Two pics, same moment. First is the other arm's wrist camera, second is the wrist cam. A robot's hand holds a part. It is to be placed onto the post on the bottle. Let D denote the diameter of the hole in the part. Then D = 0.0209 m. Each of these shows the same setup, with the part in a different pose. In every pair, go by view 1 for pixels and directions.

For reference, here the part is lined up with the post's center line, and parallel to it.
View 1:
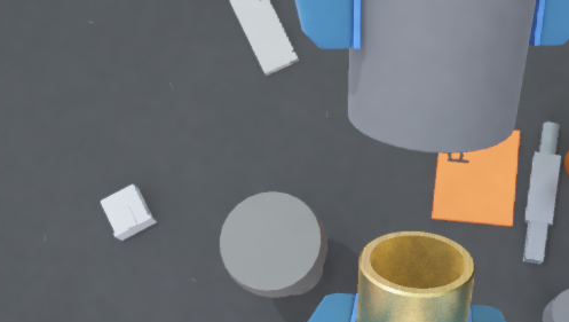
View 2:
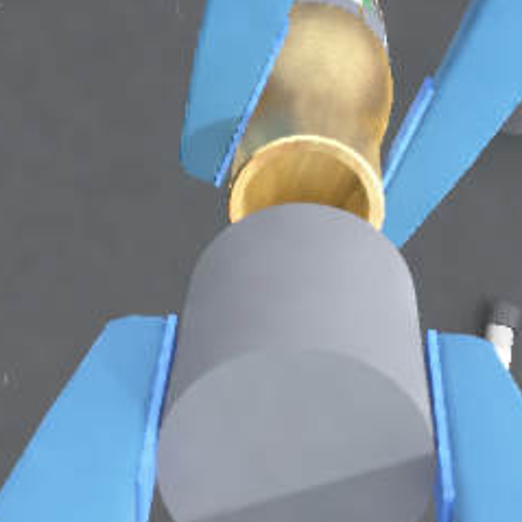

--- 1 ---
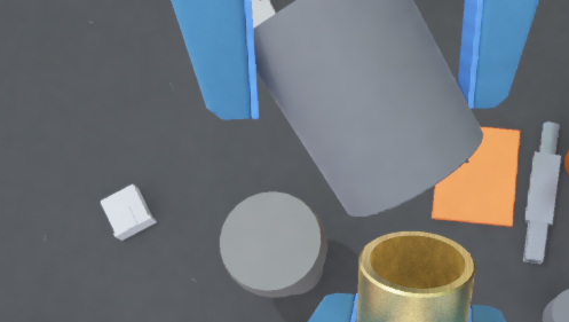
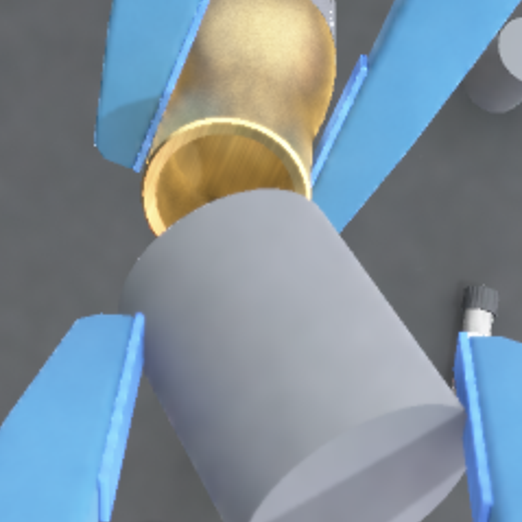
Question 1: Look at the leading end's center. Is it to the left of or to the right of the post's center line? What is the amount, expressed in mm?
1.8 mm left
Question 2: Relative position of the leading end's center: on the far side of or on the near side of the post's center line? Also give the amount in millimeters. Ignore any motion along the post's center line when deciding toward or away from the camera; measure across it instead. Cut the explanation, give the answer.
1.3 mm to the far side
